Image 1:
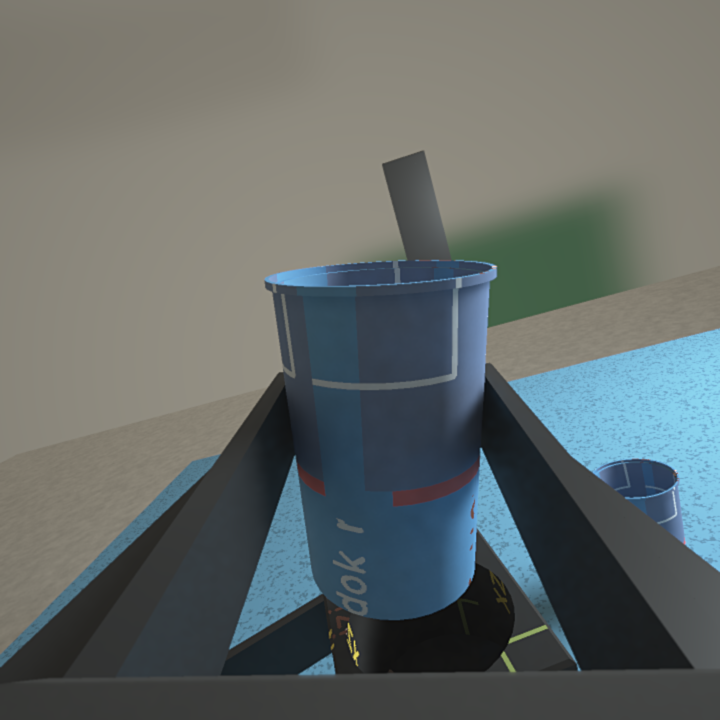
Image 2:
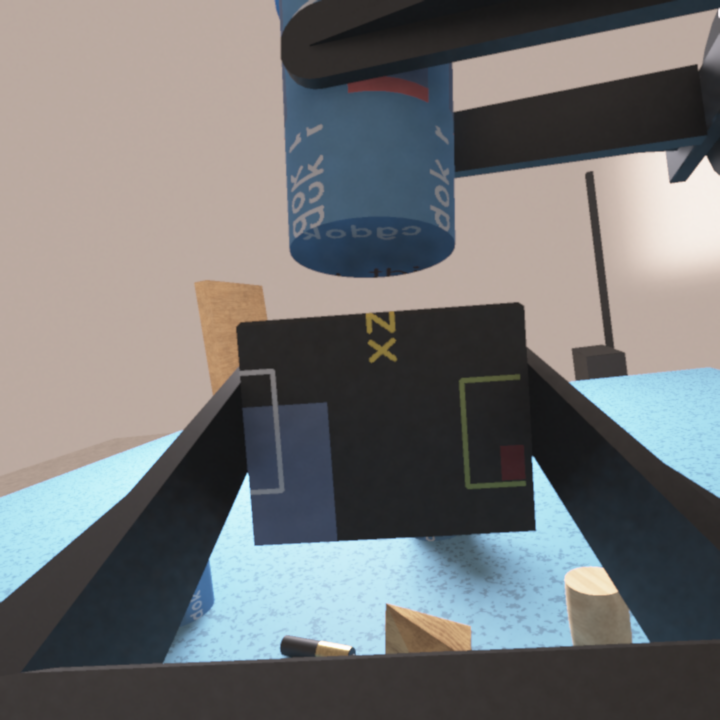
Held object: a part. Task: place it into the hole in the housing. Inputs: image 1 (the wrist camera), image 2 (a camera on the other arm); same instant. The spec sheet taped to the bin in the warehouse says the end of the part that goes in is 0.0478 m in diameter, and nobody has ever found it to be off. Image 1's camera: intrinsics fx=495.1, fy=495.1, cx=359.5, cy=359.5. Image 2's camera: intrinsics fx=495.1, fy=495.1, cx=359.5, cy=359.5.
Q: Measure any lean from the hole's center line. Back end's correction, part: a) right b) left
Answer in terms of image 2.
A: b

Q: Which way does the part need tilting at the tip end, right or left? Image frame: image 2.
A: Right

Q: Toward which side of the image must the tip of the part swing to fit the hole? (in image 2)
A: Right

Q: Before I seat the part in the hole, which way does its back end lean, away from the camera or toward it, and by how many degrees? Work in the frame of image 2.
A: Away from the camera, by 12 degrees.

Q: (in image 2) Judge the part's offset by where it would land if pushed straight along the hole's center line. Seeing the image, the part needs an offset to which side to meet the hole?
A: The right

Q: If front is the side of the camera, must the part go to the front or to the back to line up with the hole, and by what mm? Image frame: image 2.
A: To the back, 5.2 mm.

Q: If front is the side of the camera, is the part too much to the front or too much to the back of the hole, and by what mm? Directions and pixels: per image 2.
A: Too much to the front, 5.2 mm.

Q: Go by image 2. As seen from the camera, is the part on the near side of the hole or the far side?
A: near
